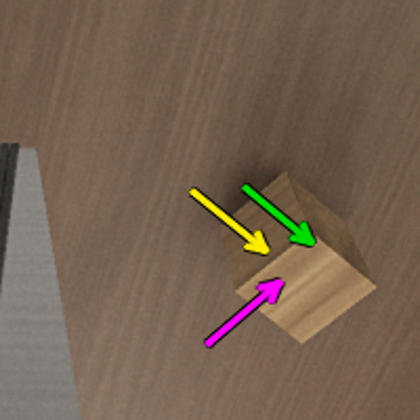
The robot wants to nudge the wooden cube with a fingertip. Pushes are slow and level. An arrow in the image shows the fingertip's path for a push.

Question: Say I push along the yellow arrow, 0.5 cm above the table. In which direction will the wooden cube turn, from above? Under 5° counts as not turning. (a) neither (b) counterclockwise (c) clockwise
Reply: b
